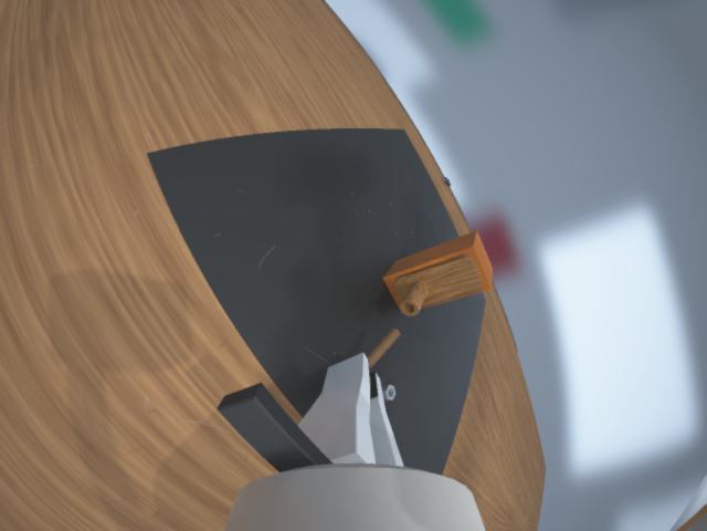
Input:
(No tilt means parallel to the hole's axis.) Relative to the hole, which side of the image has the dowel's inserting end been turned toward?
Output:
Right

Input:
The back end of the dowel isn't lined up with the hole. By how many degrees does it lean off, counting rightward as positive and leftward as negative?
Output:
-11°

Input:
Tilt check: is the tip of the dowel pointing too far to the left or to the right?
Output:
right

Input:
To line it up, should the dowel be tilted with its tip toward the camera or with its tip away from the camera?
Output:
Tilt it 22° with its tip away from the camera.
